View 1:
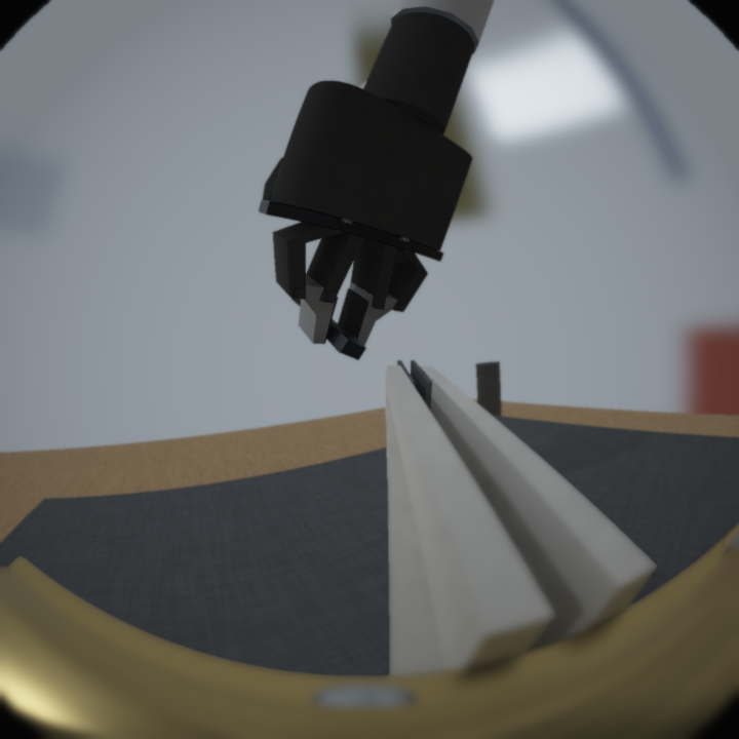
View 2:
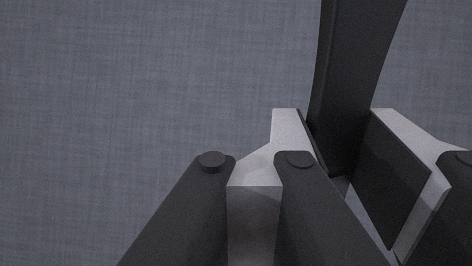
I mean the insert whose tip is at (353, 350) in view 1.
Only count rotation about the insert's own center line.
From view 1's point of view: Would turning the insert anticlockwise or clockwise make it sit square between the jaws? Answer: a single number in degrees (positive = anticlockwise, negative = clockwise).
18.4
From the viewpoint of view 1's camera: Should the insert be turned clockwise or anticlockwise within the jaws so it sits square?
Anticlockwise
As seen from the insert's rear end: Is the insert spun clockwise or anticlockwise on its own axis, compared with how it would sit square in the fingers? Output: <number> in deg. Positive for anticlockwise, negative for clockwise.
18.4
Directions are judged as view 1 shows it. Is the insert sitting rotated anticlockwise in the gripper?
No
